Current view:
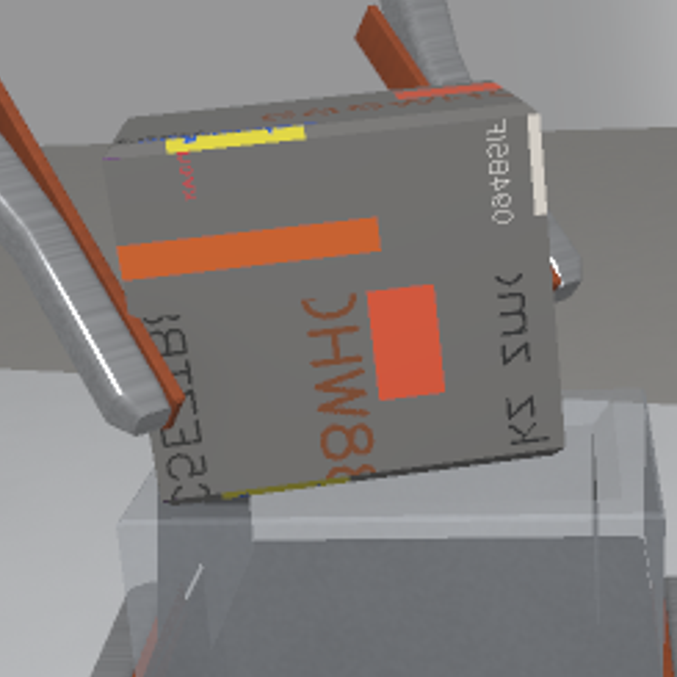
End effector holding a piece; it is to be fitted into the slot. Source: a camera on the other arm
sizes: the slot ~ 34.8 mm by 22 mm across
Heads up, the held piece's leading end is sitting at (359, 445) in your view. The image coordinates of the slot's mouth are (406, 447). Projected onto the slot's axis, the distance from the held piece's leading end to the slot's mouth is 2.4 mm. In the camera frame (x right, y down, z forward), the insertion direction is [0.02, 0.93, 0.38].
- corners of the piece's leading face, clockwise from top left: (182, 436), (518, 392), (554, 454), (173, 505)
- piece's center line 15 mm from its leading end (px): (338, 279)
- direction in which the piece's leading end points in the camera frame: [0.08, 0.93, 0.35]
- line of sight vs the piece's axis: 71.8°
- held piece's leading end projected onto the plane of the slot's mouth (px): (360, 469)
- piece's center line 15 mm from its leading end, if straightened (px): (348, 280)

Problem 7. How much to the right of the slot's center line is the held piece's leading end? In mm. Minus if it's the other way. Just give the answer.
-4.3

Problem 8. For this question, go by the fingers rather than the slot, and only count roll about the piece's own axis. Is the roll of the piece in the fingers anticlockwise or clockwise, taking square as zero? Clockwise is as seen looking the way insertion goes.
clockwise

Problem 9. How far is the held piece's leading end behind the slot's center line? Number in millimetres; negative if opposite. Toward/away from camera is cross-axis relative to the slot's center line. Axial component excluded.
-5.0

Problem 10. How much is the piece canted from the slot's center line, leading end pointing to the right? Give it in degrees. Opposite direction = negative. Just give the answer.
+3.3

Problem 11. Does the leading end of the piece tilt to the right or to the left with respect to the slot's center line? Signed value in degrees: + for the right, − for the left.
+3.3

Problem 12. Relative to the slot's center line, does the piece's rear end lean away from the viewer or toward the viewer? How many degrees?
2.2° away

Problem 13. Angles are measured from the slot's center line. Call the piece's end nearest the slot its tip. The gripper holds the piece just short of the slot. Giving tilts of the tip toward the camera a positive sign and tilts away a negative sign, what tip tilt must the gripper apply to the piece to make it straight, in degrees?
-2.2°

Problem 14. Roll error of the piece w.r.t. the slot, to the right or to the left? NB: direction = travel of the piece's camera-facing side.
right
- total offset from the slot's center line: 6.5 mm
